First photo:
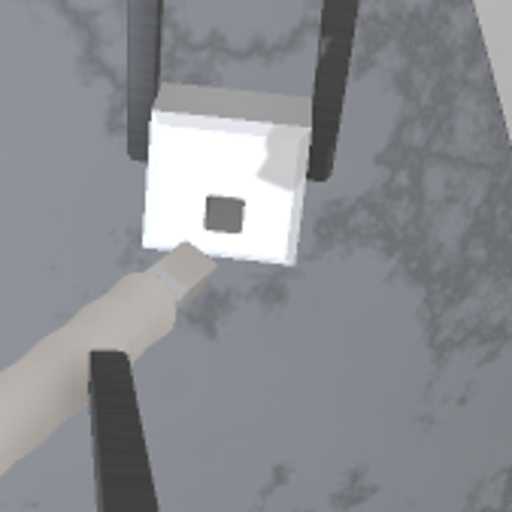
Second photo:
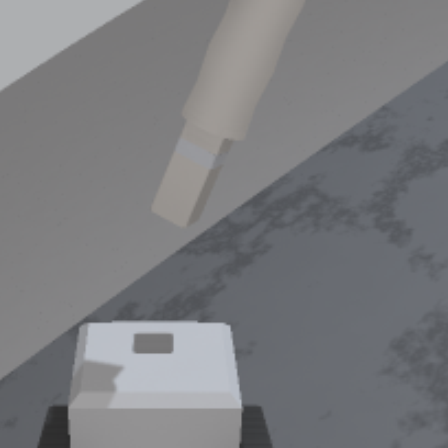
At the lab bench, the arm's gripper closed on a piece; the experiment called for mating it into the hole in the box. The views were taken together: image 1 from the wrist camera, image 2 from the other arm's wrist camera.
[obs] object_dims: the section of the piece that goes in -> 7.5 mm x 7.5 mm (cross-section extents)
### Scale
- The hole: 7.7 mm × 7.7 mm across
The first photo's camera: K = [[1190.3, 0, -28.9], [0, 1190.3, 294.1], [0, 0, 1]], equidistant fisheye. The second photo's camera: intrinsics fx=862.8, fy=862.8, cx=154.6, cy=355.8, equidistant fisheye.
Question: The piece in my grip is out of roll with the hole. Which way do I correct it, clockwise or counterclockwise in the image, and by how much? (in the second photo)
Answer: Counterclockwise, by 25°.
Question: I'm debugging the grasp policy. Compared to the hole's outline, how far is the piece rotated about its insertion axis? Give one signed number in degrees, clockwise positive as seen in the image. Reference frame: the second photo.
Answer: 25°
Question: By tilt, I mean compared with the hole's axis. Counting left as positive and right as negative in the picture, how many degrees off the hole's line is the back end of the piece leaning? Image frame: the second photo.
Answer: -21°
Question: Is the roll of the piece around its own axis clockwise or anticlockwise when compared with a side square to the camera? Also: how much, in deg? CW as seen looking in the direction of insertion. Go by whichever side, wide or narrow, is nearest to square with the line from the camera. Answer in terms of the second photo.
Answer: 16 deg clockwise
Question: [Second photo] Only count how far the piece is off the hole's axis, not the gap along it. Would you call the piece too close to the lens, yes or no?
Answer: Yes
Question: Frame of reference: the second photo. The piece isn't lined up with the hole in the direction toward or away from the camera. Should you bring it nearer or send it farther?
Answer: Farther
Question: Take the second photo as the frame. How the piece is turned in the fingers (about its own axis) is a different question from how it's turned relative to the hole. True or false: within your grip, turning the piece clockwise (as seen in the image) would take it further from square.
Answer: True
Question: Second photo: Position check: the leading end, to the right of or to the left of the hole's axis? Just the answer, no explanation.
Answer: Right
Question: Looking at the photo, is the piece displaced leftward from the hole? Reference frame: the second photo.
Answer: No
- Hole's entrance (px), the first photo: (224, 214)
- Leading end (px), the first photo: (192, 265)
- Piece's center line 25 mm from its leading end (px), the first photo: (124, 322)
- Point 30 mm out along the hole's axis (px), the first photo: (212, 280)
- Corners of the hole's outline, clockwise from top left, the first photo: (206, 194), (245, 199), (241, 234), (203, 230)
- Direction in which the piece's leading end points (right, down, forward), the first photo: [0.58, -0.38, 0.71]
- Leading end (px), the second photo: (174, 215)
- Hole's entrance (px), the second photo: (152, 342)
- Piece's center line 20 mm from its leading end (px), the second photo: (216, 116)
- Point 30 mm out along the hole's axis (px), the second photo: (152, 201)
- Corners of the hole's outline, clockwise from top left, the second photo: (133, 332), (172, 332), (172, 352), (132, 352)
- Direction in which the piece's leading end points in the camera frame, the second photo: [-0.36, 0.80, 0.49]
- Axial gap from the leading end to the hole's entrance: 27.8 mm
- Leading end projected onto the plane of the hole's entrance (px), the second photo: (172, 345)
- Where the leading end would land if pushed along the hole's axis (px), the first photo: (205, 206)
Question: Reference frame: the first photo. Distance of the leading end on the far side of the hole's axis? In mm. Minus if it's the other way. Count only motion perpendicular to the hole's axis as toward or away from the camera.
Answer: -0.9
